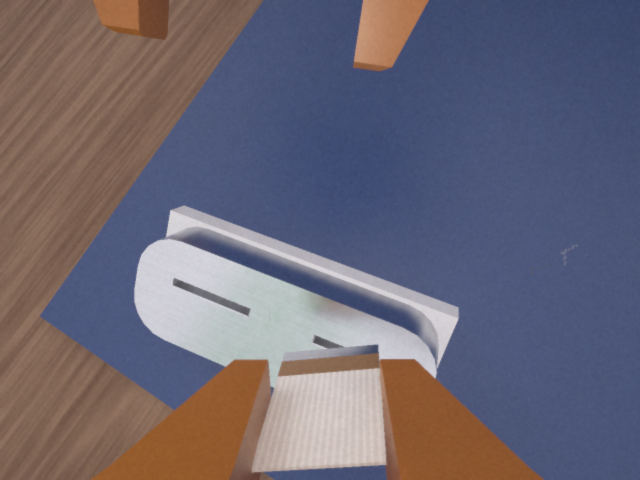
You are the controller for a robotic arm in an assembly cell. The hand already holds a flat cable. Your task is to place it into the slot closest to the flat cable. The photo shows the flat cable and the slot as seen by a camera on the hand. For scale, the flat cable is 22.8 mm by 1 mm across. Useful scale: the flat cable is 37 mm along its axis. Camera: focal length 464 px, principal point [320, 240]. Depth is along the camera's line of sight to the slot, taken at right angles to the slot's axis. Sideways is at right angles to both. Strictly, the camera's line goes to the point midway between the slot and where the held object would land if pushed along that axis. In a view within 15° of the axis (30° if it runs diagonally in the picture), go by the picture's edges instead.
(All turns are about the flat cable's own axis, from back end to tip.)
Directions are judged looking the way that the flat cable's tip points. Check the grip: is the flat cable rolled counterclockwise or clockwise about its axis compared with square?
counterclockwise

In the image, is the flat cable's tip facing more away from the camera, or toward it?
away
